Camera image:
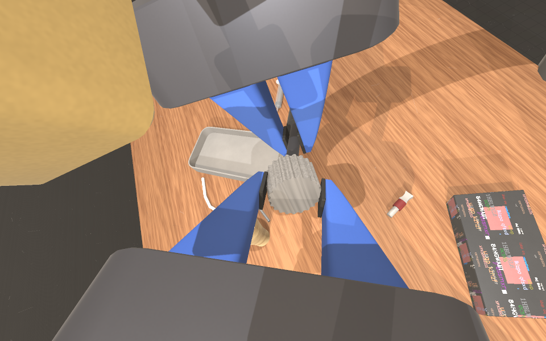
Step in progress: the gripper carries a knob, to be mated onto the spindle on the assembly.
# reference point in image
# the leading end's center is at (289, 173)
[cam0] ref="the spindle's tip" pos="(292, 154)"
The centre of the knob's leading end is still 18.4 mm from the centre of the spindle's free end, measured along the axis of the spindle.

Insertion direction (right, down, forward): [0.15, -0.65, 0.75]
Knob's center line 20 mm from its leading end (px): (295, 196)
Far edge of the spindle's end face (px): (291, 159)
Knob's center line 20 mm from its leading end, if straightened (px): (286, 195)
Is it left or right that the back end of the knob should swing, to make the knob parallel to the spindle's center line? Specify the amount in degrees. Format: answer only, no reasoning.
Left, 14.9°
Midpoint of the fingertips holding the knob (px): (293, 183)
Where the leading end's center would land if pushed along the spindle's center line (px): (292, 156)
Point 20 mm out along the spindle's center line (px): (289, 173)
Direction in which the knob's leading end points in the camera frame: [-0.11, -0.66, 0.74]
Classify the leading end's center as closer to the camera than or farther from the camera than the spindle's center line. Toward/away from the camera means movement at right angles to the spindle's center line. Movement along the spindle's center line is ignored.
Farther
